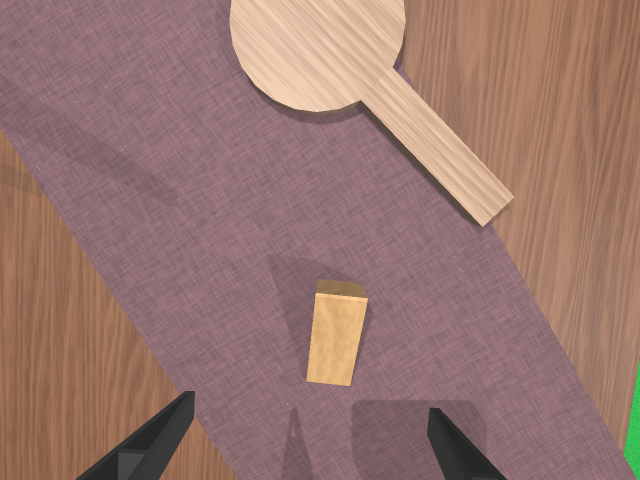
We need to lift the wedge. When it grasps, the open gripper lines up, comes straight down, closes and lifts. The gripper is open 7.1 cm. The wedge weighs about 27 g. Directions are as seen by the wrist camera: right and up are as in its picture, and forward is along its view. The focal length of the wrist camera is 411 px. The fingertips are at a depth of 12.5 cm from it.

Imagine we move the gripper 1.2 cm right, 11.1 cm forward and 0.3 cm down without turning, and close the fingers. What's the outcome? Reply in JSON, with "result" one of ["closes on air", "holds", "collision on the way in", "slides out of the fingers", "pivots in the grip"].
{"result": "closes on air"}

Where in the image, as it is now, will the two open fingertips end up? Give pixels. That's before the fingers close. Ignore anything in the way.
(275, 331) and (398, 340)

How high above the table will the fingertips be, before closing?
3.7 cm

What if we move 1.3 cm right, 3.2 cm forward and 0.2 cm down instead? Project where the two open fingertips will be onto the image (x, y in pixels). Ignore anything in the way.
(254, 376) and (439, 389)

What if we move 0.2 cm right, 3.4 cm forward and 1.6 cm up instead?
(226, 329) and (410, 341)

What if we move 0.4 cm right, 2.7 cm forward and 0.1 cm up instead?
(228, 372) and (421, 385)

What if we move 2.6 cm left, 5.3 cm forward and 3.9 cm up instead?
(173, 265) and (336, 276)

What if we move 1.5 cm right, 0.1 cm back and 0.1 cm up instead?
(244, 404) and (480, 420)

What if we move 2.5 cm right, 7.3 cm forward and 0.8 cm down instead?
(292, 360) and (440, 370)
